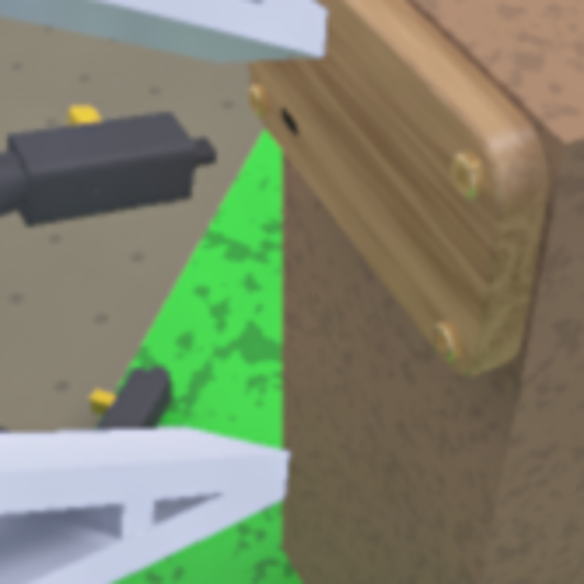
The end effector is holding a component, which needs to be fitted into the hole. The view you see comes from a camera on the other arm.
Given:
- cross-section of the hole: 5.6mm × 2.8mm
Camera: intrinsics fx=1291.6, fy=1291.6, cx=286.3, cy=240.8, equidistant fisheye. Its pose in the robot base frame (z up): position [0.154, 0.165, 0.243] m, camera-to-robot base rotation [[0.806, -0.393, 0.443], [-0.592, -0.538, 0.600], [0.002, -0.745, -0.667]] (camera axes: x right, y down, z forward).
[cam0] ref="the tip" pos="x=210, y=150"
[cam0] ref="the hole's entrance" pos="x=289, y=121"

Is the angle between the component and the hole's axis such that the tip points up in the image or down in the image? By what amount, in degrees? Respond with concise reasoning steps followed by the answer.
Tip at x=210, y=150
30 mm back along its center line: x=4, y=182
If it were straight, that would be at x=5, y=210
The difference has a component of 26.3 px up in the image
At about 7.51 px/mm, that's 26.3 / 7.51 = 3.5 mm
Its tail end leans asin(3.5 / 30) = 7° that way, so its tip points down in the image
Answer: Down, 7°

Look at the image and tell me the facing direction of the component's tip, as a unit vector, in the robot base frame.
[0.97, -0.16, -0.17]

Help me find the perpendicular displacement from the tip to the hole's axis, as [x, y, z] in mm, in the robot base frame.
[0.3, 1.4, -0.1]

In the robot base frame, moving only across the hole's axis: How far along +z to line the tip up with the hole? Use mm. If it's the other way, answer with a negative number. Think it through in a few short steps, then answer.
Move down in the image ≈ -0.8 mm, along [-0.12, -0.63, -0.77]
Move farther from the camera ≈ 1.2 mm, along [0.15, 0.76, -0.64]
z: -0.8 × -0.77 + 1.2 × -0.64 = -0.2 mm
Answer: -0.2

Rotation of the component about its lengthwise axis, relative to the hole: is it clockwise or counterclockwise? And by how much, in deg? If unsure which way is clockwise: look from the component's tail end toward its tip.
Unclear from this view: probably between 5° clockwise and 39° counterclockwise. I'd look again from closer, or from another side.

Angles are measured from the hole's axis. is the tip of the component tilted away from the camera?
yes

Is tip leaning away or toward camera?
away
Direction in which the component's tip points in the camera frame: [0.88, -0.17, 0.45]
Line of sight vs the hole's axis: 70°
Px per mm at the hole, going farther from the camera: 2.4
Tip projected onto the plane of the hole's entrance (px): x=294, y=126
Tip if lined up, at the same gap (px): x=206, y=145
